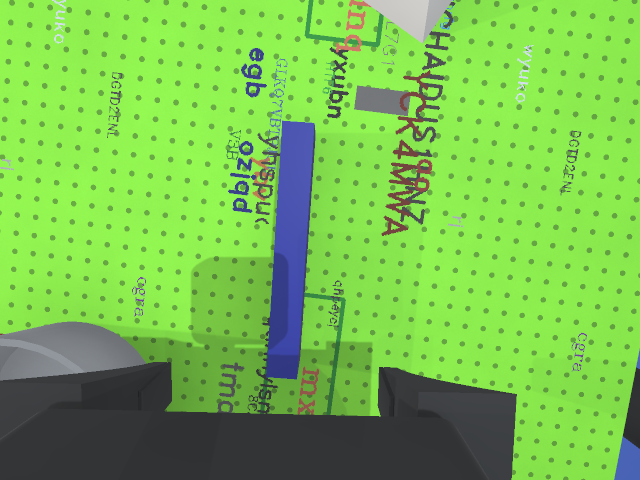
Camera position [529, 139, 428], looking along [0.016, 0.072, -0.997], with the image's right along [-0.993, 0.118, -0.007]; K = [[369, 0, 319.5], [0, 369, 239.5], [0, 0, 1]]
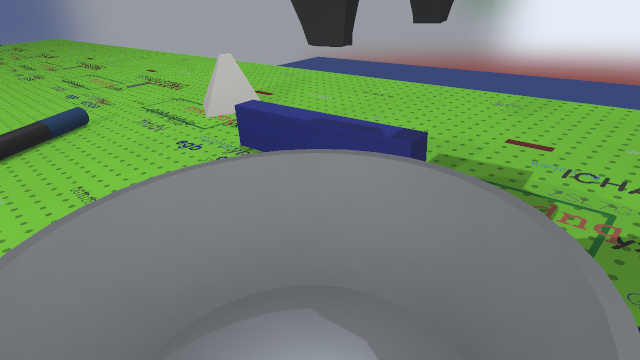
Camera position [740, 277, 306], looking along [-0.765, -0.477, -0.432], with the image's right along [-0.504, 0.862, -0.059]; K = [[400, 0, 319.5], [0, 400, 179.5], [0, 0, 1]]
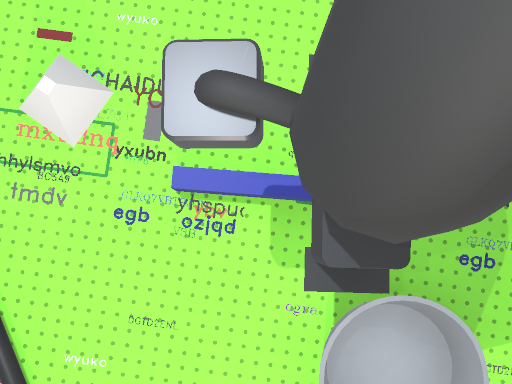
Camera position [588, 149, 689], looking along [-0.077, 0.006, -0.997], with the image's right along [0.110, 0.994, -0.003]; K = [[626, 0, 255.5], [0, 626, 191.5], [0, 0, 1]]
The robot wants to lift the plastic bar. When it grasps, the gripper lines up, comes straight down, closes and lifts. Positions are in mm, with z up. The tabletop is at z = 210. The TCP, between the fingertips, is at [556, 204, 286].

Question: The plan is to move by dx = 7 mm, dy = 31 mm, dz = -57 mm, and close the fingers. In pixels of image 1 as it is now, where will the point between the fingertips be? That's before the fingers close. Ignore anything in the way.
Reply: [282, 391]

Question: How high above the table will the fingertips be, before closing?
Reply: 18 mm

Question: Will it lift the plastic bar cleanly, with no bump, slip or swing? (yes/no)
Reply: no

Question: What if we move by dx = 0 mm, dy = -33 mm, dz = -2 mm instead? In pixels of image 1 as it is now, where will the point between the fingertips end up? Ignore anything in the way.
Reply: [264, 301]

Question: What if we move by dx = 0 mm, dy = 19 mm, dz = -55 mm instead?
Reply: [292, 371]
